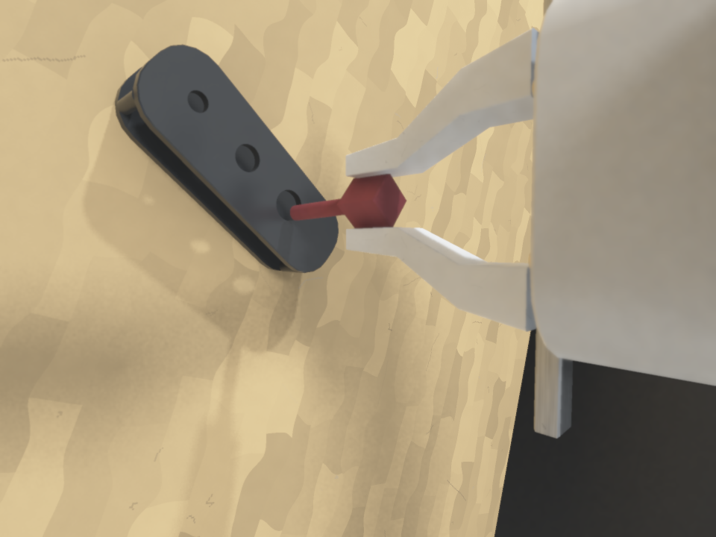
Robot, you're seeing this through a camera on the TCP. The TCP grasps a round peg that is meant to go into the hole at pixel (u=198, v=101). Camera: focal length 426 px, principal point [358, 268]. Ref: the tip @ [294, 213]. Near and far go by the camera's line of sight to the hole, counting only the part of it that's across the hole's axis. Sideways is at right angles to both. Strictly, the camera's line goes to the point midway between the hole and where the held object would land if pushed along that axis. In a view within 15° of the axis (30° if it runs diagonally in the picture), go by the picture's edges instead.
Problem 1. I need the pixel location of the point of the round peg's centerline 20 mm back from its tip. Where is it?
[330, 208]
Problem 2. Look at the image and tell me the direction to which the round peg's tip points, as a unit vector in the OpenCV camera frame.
[-0.75, 0.00, 0.66]
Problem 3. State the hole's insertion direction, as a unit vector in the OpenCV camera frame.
[-0.71, -0.04, 0.70]
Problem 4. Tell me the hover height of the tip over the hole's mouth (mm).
2.9
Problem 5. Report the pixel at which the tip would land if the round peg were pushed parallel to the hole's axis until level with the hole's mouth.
[289, 213]
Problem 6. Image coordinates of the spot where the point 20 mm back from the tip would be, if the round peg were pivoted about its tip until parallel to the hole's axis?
[328, 210]
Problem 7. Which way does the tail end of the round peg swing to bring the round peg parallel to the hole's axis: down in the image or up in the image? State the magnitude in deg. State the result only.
0.9° down
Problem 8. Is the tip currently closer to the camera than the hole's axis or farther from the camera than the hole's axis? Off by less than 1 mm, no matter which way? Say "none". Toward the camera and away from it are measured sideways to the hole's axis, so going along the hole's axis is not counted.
farther
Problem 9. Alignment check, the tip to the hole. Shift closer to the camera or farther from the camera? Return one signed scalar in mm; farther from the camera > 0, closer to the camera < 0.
-22.9
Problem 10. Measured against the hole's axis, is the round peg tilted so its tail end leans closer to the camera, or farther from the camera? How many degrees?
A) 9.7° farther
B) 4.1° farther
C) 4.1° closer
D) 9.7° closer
B
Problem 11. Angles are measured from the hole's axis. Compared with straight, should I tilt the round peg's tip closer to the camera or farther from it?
Farther from the camera.
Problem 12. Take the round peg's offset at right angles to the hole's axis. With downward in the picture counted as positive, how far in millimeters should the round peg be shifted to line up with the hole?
-45.5 mm
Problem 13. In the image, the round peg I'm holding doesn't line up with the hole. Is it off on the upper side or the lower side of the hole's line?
lower
